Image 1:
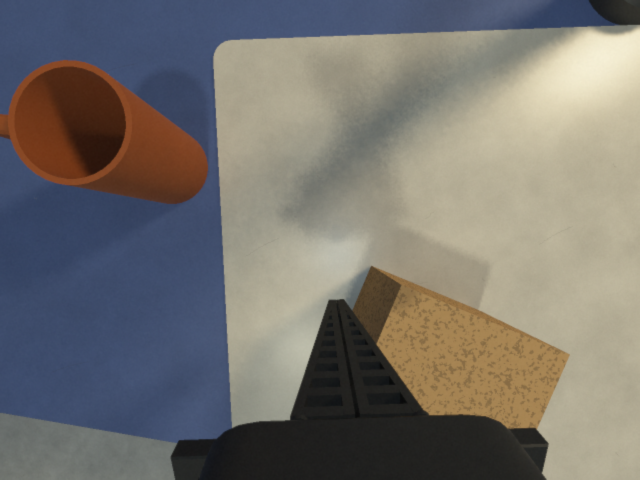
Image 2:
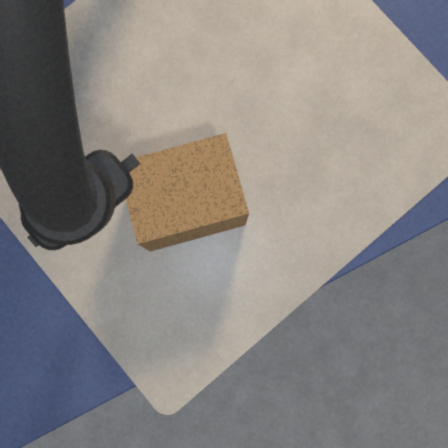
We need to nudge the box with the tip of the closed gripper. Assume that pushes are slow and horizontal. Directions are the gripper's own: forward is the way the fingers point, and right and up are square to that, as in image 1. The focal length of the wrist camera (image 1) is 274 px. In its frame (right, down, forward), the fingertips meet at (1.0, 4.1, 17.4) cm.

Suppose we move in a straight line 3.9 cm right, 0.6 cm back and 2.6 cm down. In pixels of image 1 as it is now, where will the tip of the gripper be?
(398, 345)

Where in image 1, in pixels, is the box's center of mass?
(427, 348)

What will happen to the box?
It slides along with almost no turn.

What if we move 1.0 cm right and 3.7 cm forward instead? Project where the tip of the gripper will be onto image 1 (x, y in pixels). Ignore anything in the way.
(345, 281)

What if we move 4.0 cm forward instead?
(332, 280)

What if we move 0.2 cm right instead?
(339, 305)

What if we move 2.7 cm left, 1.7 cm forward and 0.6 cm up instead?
(296, 287)
